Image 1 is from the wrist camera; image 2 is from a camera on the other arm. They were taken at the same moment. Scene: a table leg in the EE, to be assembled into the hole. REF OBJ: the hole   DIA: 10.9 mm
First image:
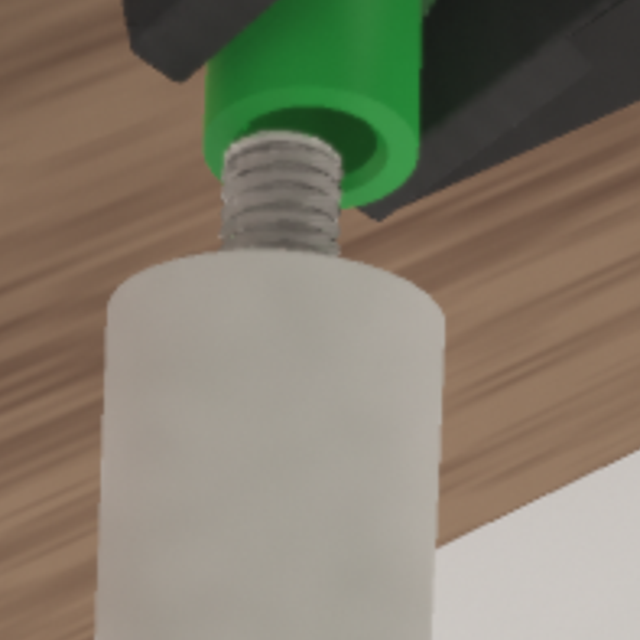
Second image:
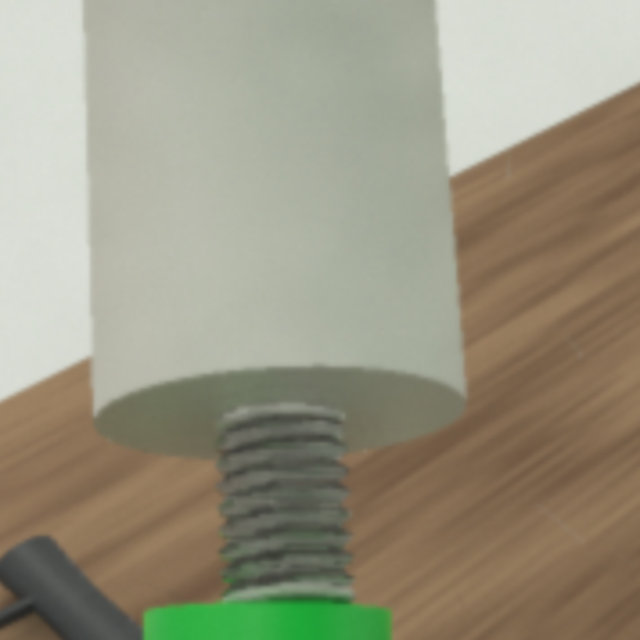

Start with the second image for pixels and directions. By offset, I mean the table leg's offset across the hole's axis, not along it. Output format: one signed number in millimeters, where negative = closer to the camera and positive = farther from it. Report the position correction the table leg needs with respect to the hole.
-1.6
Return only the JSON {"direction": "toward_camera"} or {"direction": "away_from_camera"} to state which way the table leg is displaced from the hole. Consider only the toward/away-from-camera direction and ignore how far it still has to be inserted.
{"direction": "away_from_camera"}
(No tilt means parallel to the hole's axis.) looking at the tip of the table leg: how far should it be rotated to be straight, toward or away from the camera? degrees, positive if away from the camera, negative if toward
+3°
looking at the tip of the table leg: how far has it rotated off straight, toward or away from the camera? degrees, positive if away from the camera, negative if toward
-3°
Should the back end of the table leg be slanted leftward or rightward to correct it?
It should be slanted rightward.
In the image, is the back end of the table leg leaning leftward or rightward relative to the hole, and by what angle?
Leftward, 3°
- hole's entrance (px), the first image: (310, 153)
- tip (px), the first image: (282, 160)
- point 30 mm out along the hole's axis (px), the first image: (299, 509)
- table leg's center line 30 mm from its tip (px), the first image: (268, 523)
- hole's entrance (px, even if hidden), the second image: (268, 612)
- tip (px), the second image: (289, 604)
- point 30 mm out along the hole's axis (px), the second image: (266, 200)
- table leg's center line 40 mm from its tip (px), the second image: (262, 78)
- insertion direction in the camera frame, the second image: [0.00, 1.00, -0.07]
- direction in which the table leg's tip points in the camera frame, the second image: [0.05, 0.99, -0.12]
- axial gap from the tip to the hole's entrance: 0.7 mm
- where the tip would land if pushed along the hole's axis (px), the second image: (289, 614)
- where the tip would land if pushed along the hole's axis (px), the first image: (283, 152)
